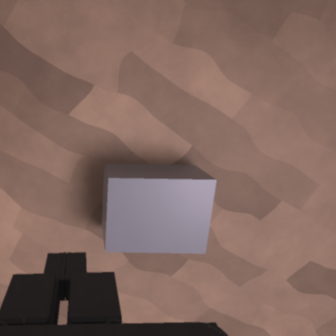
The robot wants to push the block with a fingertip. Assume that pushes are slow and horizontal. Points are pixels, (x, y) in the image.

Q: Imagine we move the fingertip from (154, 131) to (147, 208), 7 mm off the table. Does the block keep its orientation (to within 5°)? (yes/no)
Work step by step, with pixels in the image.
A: In the image, it goes mostly down.
The center of mass is at (152, 206). Projected to the push's height, it's at (148, 199).
The push's line passes through the center of mass.
Pushing down, through the center of mass, slides it with almost no turn.
Answer: yes
